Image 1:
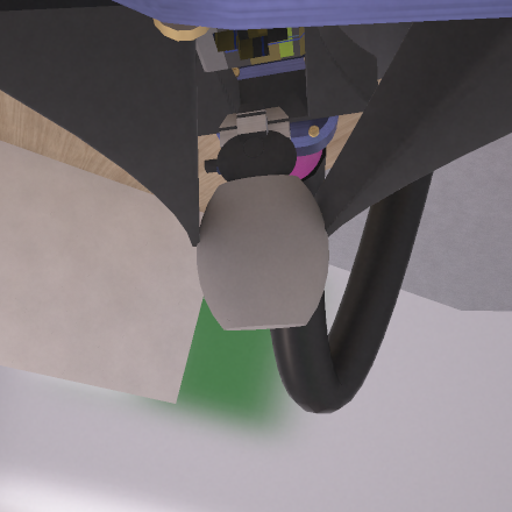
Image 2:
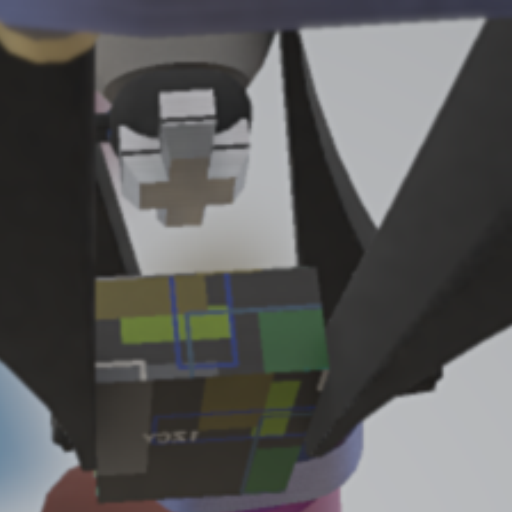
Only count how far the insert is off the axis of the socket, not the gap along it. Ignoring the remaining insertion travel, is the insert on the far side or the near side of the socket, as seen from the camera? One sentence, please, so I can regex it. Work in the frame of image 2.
It is on the near side.
